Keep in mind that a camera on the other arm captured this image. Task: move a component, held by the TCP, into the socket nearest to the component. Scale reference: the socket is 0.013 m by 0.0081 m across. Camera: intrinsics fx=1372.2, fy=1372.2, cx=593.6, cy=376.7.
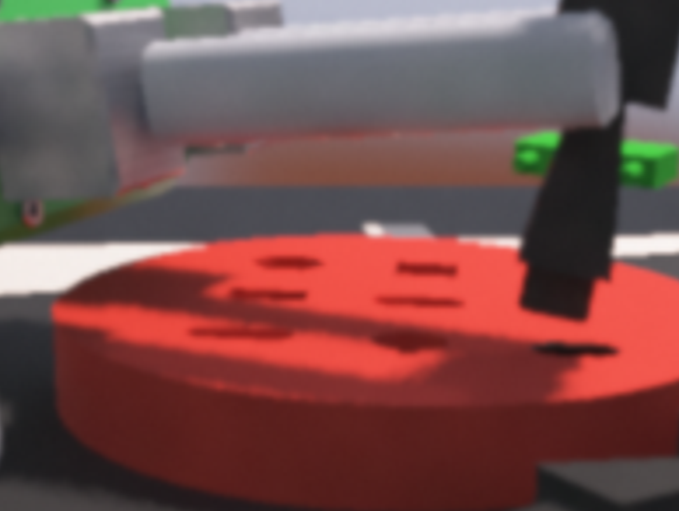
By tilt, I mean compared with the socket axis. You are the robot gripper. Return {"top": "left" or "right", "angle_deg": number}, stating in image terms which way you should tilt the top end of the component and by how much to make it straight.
{"top": "left", "angle_deg": 9}
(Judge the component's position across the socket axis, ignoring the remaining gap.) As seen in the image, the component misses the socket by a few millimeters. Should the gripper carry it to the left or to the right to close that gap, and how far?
To the right, 4.1 mm
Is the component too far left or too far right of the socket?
left
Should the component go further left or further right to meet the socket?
right
